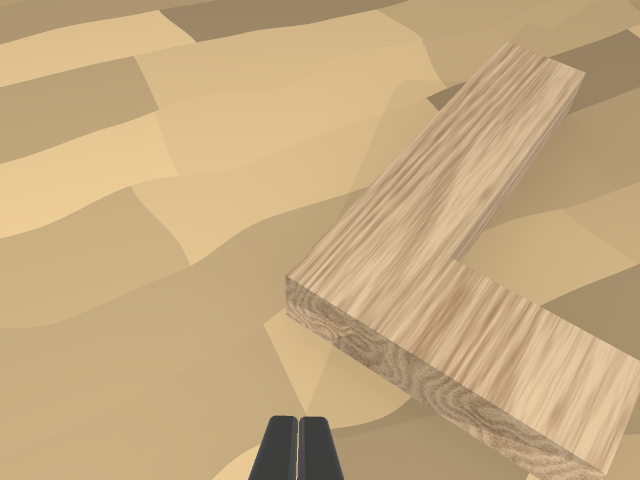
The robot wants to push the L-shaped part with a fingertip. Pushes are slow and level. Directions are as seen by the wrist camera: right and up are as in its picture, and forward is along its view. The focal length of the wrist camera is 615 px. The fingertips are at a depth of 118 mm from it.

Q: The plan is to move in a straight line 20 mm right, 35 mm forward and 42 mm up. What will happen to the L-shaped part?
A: It slides, and turns clockwise by about 15° (seen from above).

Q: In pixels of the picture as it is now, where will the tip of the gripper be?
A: (381, 228)

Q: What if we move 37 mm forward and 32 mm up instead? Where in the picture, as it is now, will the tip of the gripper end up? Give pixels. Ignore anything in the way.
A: (303, 268)
